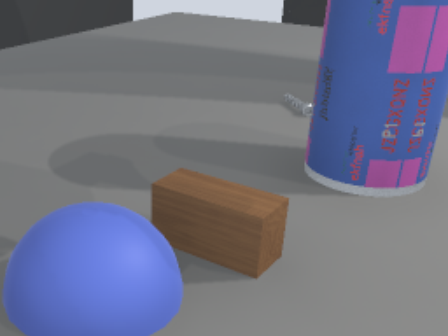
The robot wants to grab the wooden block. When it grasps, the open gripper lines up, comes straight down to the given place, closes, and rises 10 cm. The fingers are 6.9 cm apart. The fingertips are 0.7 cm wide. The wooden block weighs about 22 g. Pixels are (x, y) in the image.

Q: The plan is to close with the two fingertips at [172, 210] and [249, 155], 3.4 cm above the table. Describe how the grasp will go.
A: The fingers miss it, and close on air.
